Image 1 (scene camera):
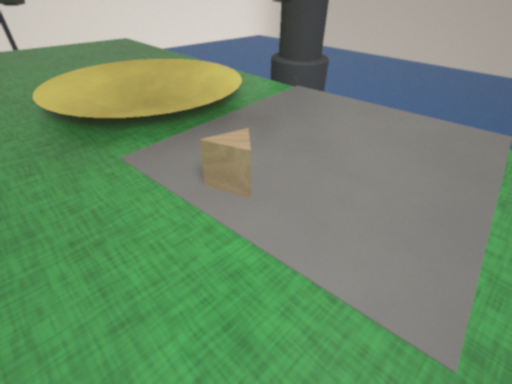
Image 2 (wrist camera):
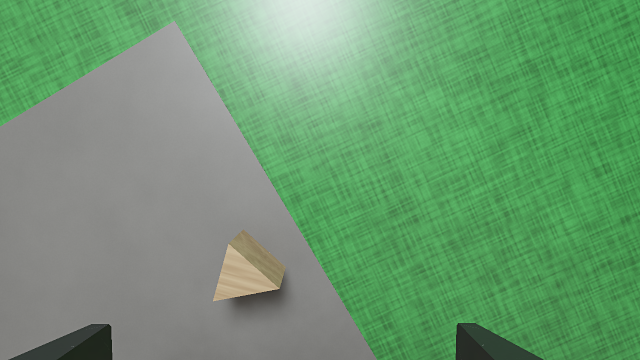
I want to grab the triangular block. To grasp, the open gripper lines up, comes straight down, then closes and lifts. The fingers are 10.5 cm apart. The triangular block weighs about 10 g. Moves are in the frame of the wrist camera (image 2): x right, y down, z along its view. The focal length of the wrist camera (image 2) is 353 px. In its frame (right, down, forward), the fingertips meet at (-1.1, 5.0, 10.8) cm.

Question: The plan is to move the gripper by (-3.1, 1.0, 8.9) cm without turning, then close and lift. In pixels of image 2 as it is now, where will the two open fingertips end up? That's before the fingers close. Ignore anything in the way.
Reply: (151, 287) and (339, 287)

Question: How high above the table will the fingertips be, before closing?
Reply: 1.8 cm

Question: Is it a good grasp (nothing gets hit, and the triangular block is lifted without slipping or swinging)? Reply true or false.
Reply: true

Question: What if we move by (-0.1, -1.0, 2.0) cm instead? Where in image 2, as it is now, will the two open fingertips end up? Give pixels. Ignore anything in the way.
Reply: (143, 289) and (432, 289)
